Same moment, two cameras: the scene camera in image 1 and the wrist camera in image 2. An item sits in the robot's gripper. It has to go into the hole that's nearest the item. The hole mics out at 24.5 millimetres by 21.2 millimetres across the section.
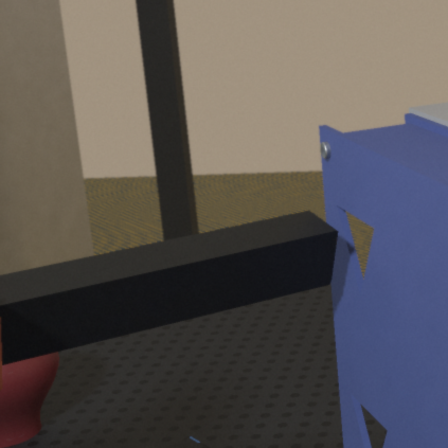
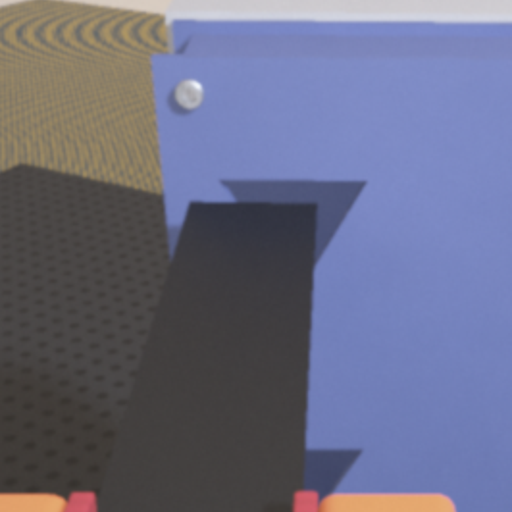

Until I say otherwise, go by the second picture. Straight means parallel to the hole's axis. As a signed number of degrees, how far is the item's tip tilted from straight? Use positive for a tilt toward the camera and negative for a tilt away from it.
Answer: +2.0°
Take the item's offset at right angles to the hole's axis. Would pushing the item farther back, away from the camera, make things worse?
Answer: Yes
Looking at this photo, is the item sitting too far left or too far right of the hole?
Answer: It's sitting too far left.
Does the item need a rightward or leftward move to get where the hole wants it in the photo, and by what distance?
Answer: Rightward, 6.2 mm
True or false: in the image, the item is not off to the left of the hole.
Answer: False
